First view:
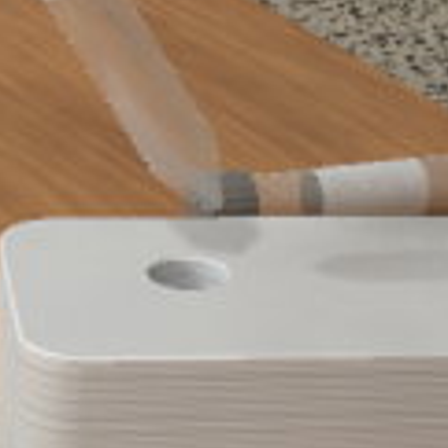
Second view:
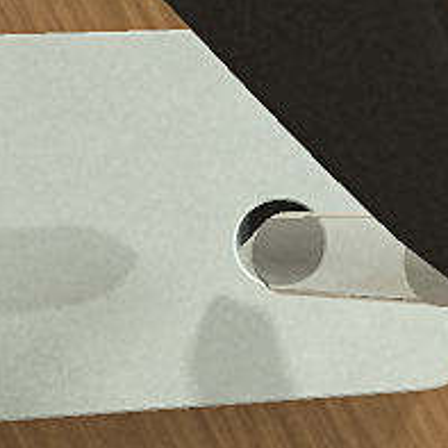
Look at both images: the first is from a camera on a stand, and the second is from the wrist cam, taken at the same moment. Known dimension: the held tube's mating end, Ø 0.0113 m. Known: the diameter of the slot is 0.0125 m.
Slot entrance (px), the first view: (188, 273)
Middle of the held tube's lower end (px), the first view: (215, 204)
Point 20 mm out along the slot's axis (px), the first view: (195, 154)
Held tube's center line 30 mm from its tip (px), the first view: (120, 53)
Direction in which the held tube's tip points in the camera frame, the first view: [0.48, 0.82, 0.29]
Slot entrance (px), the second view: (280, 243)
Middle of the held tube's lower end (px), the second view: (250, 251)
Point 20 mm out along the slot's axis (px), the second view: (276, 252)
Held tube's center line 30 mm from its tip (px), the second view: (373, 257)
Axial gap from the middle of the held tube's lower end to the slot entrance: 11.4 mm
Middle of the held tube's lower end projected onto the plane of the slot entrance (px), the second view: (253, 246)
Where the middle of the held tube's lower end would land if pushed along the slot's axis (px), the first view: (211, 272)
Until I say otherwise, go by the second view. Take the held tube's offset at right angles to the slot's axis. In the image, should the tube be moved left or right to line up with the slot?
Right
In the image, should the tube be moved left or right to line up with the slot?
Right
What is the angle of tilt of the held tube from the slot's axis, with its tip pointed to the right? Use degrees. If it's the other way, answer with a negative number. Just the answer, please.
-32.6
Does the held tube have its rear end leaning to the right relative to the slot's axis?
Yes
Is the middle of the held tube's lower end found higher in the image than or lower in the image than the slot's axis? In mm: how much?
Lower, 0.4 mm
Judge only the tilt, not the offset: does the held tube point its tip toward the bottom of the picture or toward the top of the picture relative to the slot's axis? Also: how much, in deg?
Down, 1.5 degrees
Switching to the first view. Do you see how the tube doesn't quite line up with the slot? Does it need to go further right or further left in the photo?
It needs to go further left.
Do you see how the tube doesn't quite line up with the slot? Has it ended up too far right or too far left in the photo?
It's ended up too far right.
